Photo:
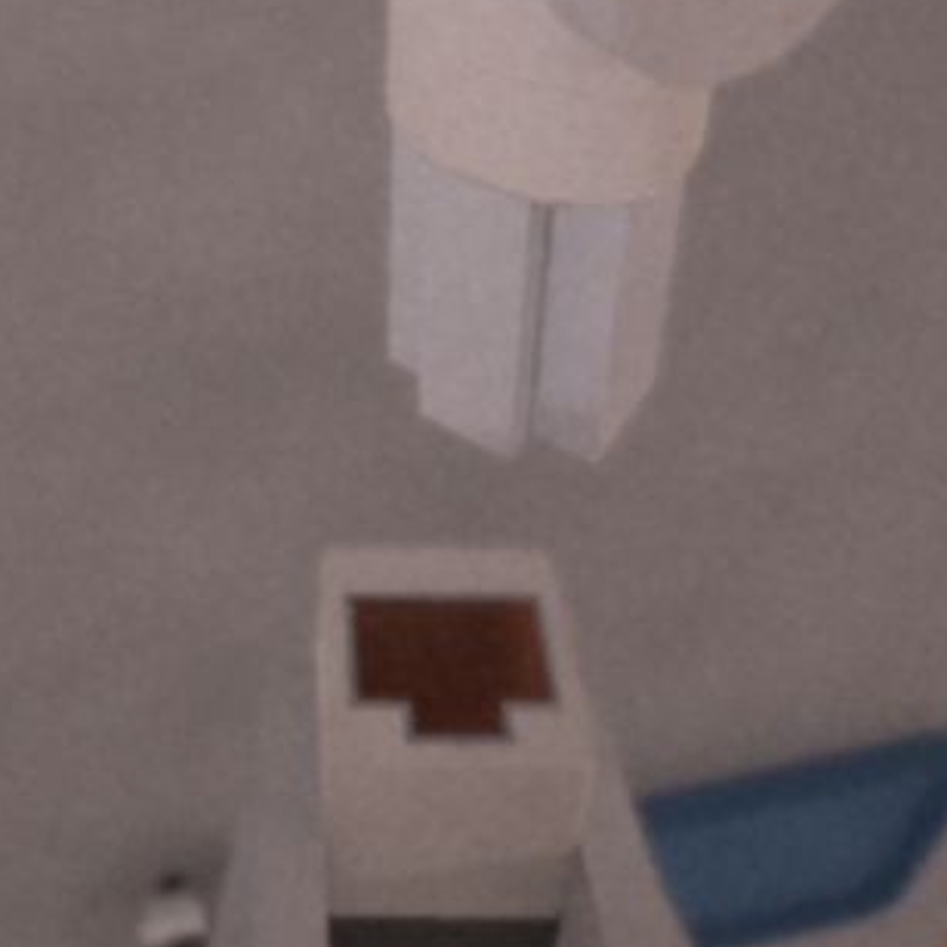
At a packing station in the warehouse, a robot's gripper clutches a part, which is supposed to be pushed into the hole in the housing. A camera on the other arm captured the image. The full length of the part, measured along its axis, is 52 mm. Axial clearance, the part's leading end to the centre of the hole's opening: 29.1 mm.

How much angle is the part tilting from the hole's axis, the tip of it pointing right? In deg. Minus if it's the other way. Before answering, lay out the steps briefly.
Tip at [519, 374]
10 mm back along its center line: [532, 215]
If it were straight, that would be at [539, 215]
The difference has a component of 7.5 px left
At about 21.64 px/mm, that's 7.5 / 21.64 = 0.3 mm
Its back end leans asin(0.3 / 10) = 2° that way, so its tip points right
Final answer: 2
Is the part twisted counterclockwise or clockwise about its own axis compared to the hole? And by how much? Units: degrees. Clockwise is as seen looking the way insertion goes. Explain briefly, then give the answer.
Across its tip, its midline runs from [422, 327] to [625, 426]
Matched to the hole, that would run from [405, 376] to [633, 372]
So it's rolled about 38° clockwise
Final answer: 38° clockwise
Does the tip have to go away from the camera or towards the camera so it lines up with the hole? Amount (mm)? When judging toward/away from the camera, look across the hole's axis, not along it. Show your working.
Tip at [519, 374], hole at [448, 648]
Gap along the axis ≈ 29.1 mm
Pushed straight in, it lands at [472, 731]
Its miss has a component of 75.3 px towards the camera
Scale that way ≈ 14.49 px/mm
Offset = 75.3 / 14.49 = 5.2 mm
Final answer: 5.2 mm away
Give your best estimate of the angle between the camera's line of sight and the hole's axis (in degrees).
36
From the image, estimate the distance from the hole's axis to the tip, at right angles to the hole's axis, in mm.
5.6
